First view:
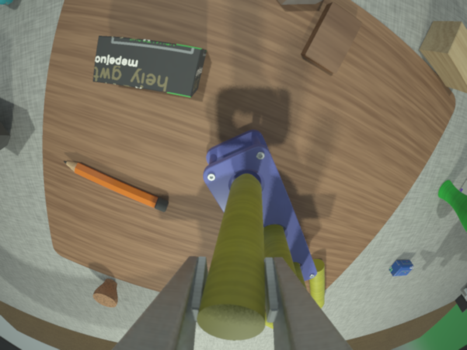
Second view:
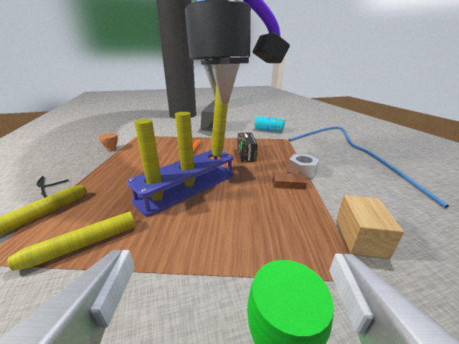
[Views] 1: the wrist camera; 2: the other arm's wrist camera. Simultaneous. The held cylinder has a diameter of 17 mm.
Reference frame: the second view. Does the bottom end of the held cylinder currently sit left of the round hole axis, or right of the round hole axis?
Right
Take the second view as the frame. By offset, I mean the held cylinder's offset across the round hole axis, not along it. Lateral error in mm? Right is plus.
2 mm
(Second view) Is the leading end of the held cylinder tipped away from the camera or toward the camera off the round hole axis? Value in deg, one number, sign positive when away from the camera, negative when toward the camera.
-9
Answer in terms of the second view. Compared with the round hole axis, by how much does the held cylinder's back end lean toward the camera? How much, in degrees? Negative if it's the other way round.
-9
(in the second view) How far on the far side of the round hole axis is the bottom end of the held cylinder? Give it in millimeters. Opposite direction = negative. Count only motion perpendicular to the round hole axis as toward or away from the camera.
1
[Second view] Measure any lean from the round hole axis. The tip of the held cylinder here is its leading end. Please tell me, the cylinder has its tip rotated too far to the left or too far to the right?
Too far to the left.
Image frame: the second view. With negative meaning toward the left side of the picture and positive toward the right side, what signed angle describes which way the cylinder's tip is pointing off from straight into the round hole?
-6°
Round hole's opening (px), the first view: (246, 184)
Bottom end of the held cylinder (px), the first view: (246, 182)
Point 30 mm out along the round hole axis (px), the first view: (251, 216)
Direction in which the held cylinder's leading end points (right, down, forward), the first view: [0.09, -0.34, 0.93]
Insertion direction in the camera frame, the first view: [-0.03, -0.48, 0.88]
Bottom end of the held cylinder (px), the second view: (216, 155)
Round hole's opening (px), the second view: (215, 156)
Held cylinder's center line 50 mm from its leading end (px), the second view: (220, 118)
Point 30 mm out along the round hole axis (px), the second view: (214, 135)
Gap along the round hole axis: 1 mm
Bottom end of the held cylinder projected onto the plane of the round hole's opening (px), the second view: (216, 155)
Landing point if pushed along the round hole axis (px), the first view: (246, 181)
